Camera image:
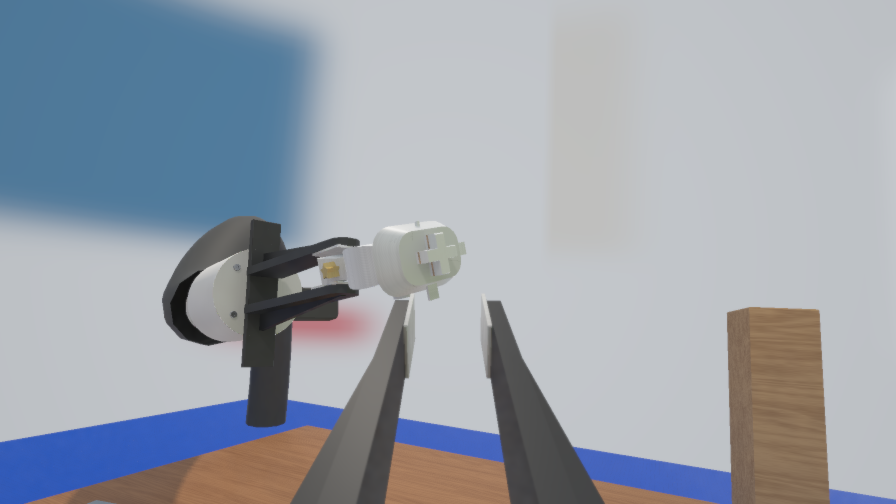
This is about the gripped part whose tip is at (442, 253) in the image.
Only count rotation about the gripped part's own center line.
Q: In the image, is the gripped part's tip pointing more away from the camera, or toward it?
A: toward

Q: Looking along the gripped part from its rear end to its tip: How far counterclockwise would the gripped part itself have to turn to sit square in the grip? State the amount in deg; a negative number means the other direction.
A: 16.2
